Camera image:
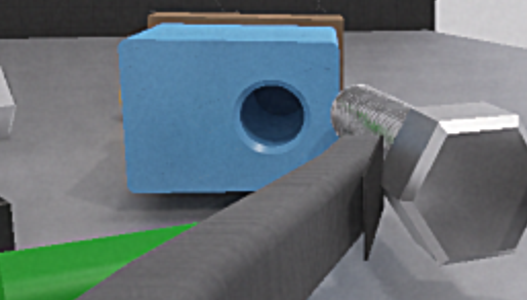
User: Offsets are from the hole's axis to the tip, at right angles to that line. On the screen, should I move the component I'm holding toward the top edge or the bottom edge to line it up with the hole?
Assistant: bottom
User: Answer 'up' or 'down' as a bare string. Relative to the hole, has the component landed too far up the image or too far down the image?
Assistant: up
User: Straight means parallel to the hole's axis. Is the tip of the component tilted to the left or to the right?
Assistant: The tip is tilted to the left.
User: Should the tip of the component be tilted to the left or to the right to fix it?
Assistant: The tip should be tilted to the right.
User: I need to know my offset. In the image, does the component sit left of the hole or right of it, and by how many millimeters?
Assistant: Right of it, 27.7 mm
